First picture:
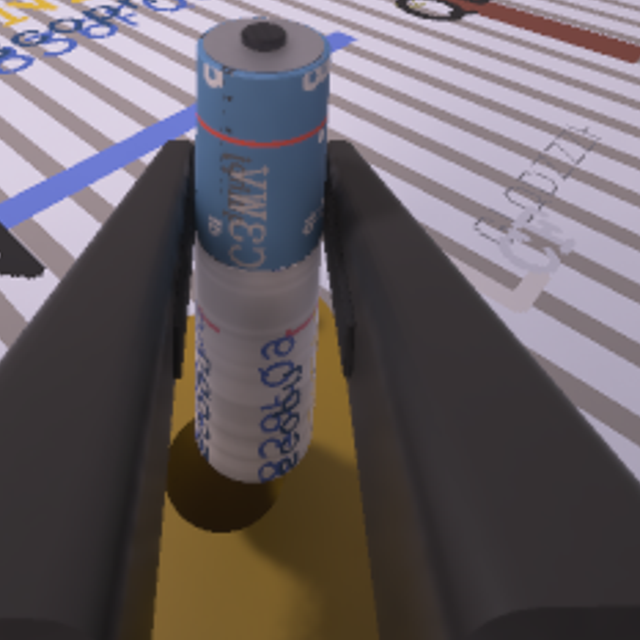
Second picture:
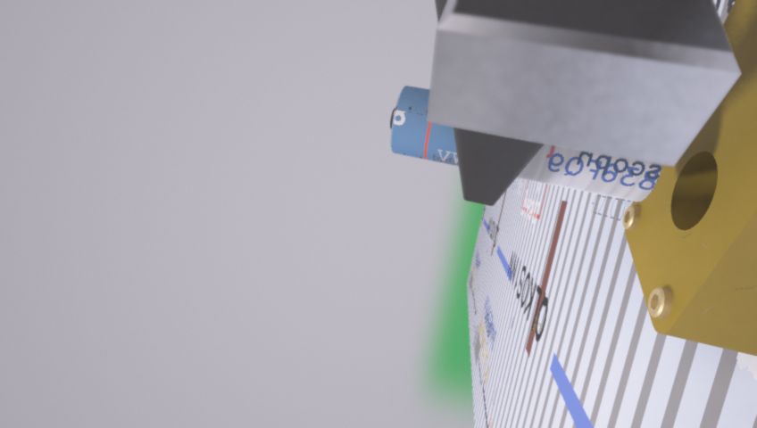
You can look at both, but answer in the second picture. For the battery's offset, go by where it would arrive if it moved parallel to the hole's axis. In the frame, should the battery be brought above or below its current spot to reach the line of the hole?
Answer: Below
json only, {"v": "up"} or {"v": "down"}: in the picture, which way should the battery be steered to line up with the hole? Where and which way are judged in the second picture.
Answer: {"v": "down"}
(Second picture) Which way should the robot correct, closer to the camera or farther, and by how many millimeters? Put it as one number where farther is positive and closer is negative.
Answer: -2.0 mm
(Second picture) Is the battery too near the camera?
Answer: No
